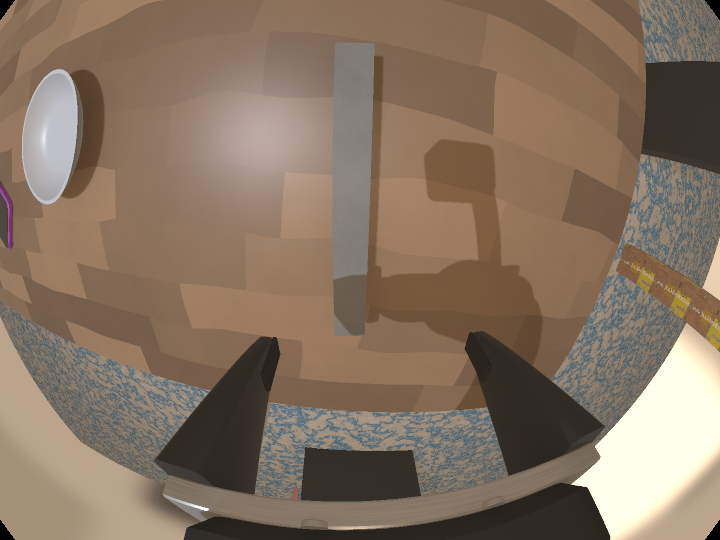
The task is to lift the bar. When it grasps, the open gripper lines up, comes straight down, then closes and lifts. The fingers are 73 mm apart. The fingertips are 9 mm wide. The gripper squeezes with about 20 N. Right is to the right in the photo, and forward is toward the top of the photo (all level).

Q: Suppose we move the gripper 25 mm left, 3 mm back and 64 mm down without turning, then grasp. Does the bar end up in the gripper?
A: Yes
